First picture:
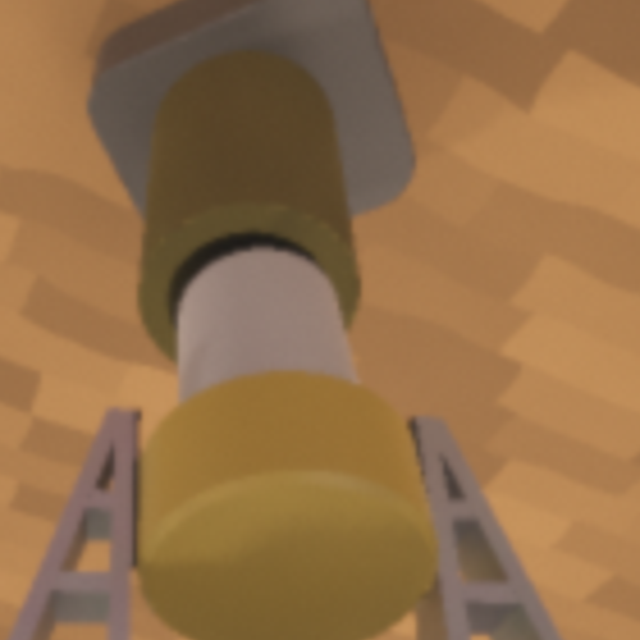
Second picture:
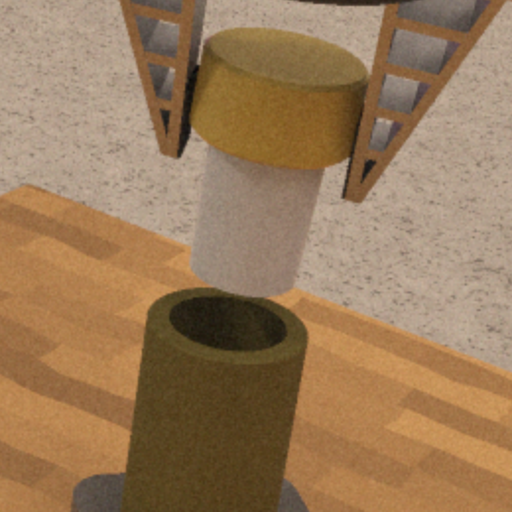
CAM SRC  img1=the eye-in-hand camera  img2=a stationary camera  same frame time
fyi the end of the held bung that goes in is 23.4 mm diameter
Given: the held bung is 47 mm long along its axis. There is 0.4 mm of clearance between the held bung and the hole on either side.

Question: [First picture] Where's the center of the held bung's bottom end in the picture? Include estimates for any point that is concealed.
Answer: (257, 316)

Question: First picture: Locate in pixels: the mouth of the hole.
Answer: (248, 301)

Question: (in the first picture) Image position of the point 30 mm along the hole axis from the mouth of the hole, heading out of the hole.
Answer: (252, 440)

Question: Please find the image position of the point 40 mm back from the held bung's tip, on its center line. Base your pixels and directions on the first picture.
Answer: (282, 533)

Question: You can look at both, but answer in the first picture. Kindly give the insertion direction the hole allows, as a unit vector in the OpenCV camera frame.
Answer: [0.06, -0.72, 0.69]

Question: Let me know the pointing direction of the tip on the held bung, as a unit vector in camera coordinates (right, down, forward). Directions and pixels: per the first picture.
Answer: [0.01, -0.72, 0.69]

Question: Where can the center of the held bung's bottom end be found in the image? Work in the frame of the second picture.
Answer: (242, 271)

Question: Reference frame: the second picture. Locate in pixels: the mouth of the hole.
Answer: (228, 323)

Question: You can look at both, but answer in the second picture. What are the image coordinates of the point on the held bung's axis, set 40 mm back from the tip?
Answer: (280, 89)

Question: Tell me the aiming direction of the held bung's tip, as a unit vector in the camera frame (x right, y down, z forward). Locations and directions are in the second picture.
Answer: [-0.17, 0.89, 0.43]

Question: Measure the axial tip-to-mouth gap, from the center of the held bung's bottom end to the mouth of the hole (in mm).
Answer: 9.8 mm

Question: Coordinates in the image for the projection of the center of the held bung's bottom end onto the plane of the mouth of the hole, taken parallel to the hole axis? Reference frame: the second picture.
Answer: (235, 314)

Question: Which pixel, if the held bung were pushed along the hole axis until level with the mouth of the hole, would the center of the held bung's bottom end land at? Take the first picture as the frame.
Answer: (256, 275)

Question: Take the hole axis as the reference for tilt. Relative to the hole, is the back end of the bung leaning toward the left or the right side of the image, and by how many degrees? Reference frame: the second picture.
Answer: Toward the right side, 2.5 degrees

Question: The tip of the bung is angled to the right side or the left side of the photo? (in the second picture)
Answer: It is angled to the left side.

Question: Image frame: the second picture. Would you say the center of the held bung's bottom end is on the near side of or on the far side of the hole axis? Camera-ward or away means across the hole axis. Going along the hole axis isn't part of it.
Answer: far side

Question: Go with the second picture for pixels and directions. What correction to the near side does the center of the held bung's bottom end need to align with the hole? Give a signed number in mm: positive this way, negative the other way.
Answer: 4.6

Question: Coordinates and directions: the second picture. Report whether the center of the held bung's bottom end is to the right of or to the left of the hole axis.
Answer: right

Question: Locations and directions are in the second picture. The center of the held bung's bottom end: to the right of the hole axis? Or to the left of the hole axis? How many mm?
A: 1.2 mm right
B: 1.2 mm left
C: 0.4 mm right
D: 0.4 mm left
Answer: A

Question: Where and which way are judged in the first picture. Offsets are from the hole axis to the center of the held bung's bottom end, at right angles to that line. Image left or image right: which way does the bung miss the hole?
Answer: Image right
